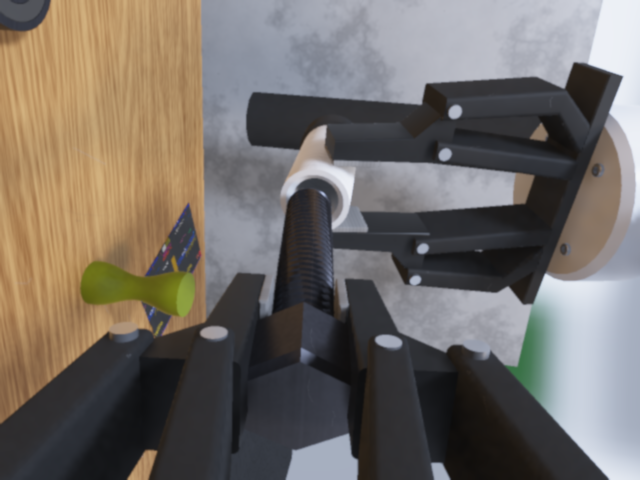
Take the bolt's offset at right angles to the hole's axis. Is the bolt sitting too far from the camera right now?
Yes

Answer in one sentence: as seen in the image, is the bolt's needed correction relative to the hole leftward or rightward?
Its needed correction is rightward.

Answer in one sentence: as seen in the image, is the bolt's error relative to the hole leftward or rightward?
Its error is leftward.

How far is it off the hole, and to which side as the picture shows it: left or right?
1.3 mm to the left

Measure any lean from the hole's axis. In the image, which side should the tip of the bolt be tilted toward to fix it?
Right
